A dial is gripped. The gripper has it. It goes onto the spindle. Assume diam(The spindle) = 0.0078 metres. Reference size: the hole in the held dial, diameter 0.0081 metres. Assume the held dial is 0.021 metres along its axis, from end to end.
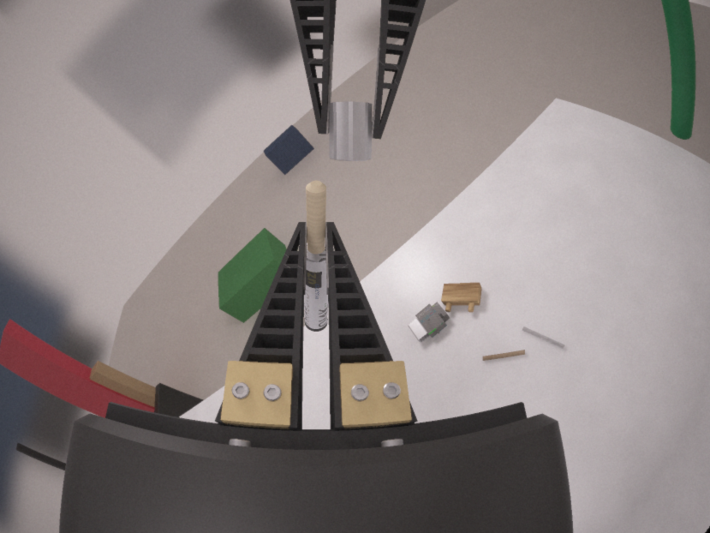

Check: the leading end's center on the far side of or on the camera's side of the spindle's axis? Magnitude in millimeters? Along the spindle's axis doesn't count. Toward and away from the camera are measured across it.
3.9 mm to the far side
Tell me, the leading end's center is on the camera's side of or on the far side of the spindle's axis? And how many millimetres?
3.9 mm to the far side
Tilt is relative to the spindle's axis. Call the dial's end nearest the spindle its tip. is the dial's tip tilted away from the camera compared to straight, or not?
no
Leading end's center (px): (350, 158)
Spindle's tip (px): (316, 183)
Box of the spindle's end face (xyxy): [310, 180, 321, 186]
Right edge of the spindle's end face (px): (321, 183)
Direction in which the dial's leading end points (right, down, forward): [0.01, 0.93, 0.37]
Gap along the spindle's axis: 8.8 mm
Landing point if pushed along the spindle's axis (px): (348, 179)
